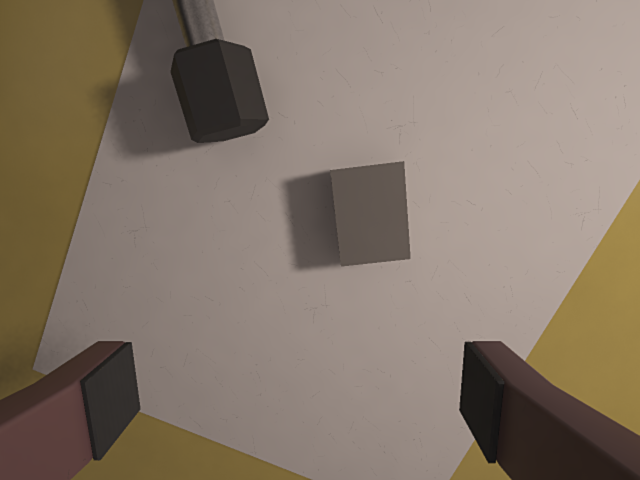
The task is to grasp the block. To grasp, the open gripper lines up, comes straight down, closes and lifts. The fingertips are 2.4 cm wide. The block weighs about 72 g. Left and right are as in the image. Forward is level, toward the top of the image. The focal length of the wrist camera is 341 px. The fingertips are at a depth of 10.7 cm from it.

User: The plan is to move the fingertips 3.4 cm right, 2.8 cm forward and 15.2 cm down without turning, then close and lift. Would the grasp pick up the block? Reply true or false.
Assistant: true

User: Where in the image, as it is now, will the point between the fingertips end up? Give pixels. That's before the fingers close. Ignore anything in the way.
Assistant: [361, 219]
